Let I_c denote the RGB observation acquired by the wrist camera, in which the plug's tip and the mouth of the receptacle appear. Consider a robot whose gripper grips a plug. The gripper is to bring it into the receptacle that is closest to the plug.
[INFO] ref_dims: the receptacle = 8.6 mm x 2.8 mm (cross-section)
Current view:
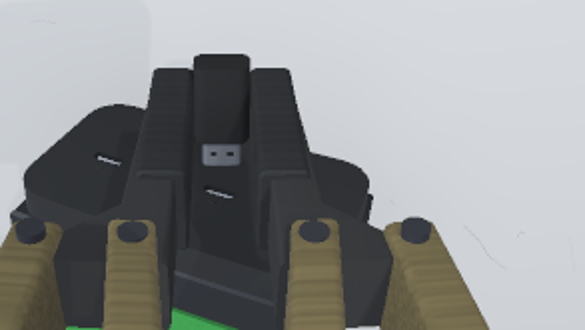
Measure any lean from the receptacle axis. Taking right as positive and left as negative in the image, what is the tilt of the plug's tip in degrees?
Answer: 2°
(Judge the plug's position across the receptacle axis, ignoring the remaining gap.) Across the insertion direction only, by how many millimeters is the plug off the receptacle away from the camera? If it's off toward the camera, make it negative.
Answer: -10.4 mm
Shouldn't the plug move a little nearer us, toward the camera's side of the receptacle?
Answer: No
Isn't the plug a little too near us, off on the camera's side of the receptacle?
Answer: Yes
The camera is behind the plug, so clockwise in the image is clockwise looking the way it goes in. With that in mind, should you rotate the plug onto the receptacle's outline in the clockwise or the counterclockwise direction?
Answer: Rotate it in the clockwise direction.
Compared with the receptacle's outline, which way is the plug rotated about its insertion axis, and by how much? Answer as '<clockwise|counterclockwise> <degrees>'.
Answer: counterclockwise 23
